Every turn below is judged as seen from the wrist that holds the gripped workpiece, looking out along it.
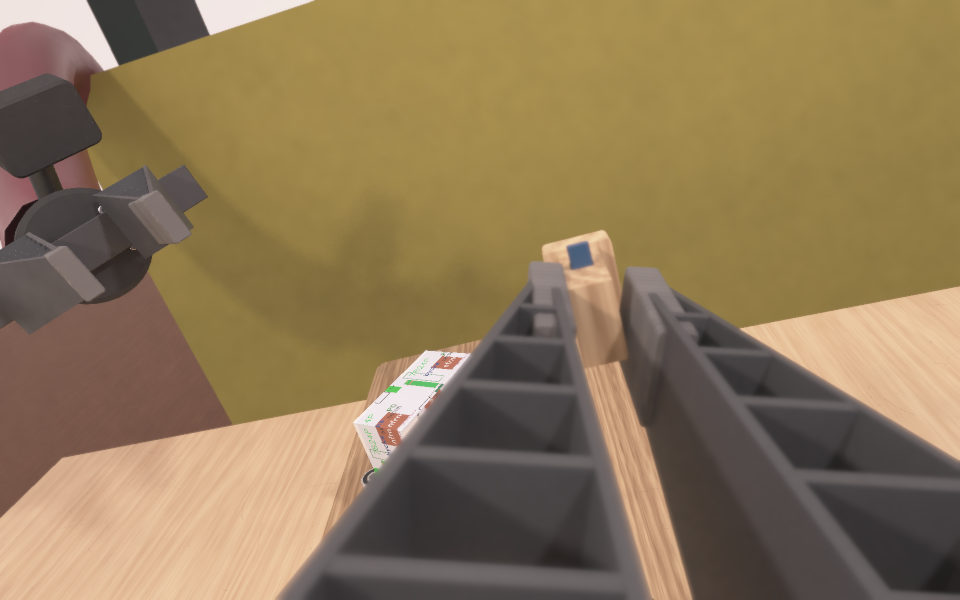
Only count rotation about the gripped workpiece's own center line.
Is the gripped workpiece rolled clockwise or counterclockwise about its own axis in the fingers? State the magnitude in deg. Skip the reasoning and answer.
18.1° counterclockwise
